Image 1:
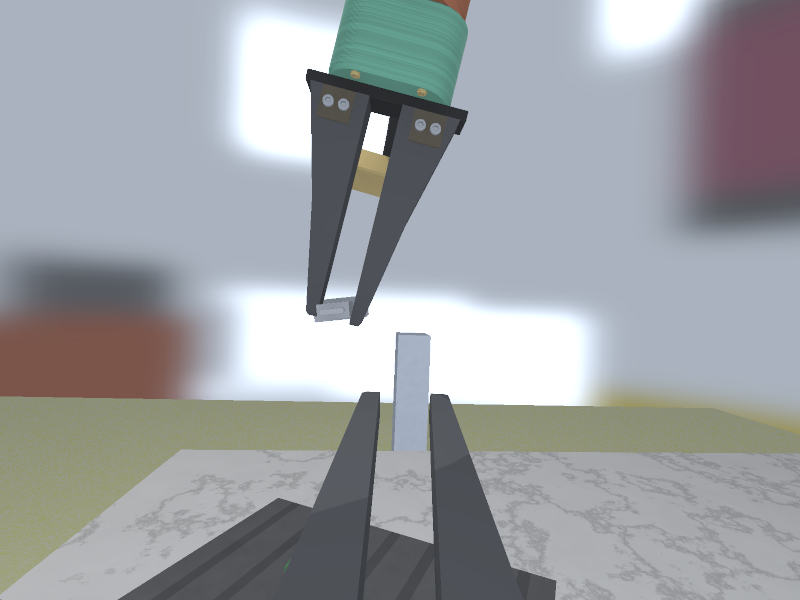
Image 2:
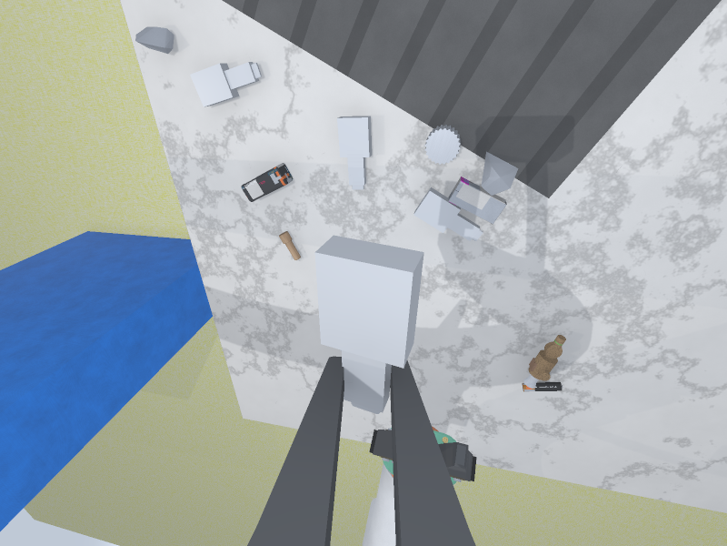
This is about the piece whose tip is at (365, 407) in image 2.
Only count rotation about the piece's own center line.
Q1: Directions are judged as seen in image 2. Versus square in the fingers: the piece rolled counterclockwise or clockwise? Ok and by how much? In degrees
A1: clockwise, 20°
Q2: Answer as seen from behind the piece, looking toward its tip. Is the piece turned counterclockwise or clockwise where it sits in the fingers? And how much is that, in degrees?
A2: clockwise, 20°
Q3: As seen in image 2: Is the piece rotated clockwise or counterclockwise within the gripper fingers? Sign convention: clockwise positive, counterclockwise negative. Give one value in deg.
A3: +20
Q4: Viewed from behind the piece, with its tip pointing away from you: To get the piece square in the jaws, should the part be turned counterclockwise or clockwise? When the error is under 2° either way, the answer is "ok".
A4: counterclockwise
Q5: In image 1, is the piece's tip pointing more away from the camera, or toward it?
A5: toward
